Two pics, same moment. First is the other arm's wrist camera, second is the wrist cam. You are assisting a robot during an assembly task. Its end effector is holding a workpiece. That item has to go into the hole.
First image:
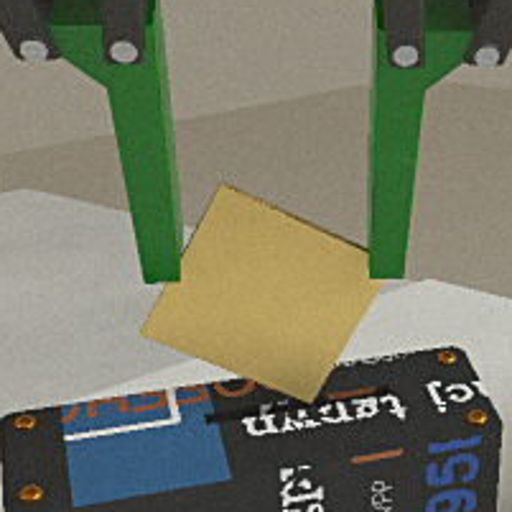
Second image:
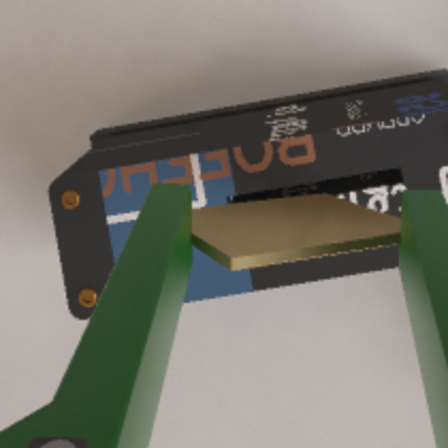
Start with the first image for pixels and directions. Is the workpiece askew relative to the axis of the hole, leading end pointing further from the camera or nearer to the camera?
Nearer
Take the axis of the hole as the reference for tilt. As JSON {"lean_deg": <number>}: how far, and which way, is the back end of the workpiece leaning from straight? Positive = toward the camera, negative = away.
{"lean_deg": -7}
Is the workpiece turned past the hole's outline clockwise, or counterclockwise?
clockwise
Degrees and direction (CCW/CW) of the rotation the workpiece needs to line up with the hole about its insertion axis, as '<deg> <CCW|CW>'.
11 CCW
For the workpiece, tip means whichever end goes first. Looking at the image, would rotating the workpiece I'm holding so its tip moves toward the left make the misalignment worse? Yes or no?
Yes
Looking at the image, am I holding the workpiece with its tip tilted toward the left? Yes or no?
Yes
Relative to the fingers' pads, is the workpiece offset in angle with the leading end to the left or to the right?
Left
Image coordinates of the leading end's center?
[227, 368]
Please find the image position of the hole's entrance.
[299, 404]
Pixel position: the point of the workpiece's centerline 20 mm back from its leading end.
[269, 295]
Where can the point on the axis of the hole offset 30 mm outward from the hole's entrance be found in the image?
[296, 294]
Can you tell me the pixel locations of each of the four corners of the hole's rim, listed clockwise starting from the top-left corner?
[203, 414], [388, 384], [392, 394], [206, 424]
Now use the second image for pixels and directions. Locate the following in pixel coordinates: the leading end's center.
[246, 207]
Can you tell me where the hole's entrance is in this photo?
[314, 190]
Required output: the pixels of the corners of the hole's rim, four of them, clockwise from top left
[226, 196], [400, 167], [403, 183], [229, 213]
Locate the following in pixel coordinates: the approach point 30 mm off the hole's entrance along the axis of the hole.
[316, 236]
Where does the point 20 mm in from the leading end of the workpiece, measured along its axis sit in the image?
[287, 225]
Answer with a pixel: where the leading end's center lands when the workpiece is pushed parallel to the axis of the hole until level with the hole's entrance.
[250, 191]
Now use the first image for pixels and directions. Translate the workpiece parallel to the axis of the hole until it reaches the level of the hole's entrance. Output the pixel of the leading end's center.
[230, 409]
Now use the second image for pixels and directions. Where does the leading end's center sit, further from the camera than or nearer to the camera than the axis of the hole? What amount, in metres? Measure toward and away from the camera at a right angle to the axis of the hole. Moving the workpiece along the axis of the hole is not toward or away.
0.0020 m further
